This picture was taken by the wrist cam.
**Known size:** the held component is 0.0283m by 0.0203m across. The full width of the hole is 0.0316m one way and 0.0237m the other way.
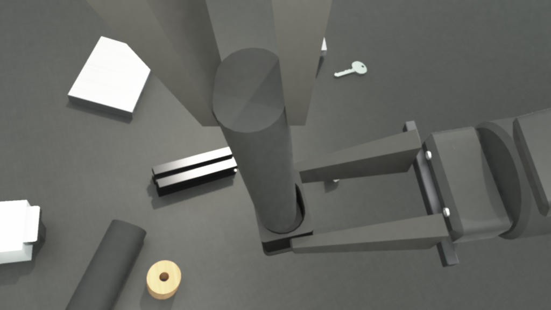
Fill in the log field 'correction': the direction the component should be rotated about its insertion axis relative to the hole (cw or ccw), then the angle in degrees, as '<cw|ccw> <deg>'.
ccw 14

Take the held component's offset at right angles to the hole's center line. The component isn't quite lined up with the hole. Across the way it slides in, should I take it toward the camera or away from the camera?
away

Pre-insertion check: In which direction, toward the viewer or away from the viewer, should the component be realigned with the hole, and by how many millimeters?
Away from the viewer, 1.4 mm

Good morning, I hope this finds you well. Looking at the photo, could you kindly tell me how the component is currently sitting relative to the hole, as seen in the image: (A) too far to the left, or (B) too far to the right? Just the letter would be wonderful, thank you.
A

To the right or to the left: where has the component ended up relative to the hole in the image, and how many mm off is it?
To the left, 1.6 mm

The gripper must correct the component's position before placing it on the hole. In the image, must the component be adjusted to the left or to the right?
To the right
